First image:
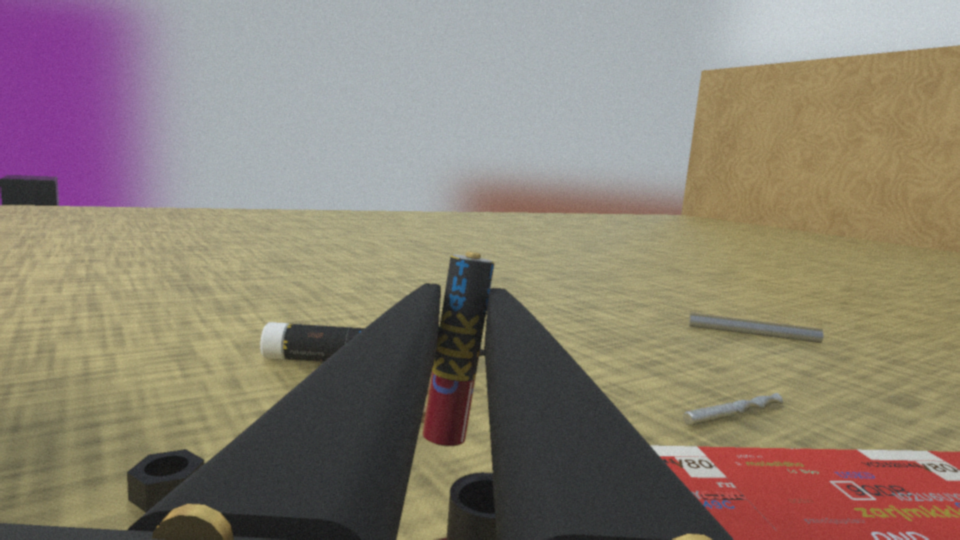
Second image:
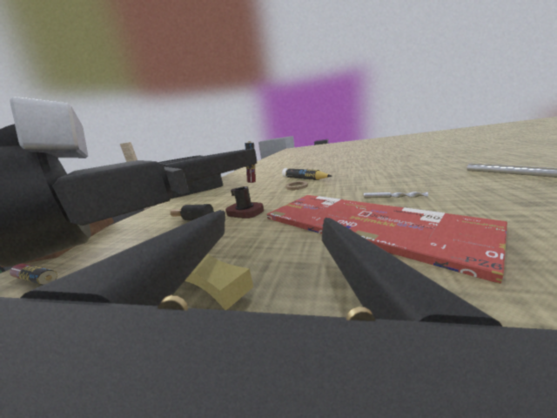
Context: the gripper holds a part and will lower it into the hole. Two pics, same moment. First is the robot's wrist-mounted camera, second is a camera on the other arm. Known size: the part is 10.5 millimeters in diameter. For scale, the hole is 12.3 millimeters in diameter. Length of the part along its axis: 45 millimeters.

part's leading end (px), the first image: [443, 438]
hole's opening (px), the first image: [489, 493]
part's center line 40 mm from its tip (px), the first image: [470, 274]
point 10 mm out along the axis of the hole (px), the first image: [492, 448]
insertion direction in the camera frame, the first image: [-0.07, 0.98, 0.19]
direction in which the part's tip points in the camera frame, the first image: [-0.16, 0.98, 0.09]
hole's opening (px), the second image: [240, 188]
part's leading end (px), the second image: [251, 182]
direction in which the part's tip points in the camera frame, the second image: [0.00, 0.94, 0.34]
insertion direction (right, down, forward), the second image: [0.14, 0.93, 0.33]
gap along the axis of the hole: 1.0 mm
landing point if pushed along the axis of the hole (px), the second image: [251, 182]
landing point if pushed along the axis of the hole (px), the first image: [443, 442]

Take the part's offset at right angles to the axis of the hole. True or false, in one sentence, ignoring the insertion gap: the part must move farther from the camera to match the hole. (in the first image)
False, it must not move farther from the camera.

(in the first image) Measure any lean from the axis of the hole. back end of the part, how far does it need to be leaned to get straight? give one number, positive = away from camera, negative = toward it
-6°

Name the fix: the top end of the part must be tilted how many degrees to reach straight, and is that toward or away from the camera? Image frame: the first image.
6 degrees toward the camera

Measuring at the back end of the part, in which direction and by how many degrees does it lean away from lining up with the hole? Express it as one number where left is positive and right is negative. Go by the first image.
-5°

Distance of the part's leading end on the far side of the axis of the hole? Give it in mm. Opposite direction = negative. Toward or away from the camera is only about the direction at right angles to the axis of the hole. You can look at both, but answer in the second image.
19.1

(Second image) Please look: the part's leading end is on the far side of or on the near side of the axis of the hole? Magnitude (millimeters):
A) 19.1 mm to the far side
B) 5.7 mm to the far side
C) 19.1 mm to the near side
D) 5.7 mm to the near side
A
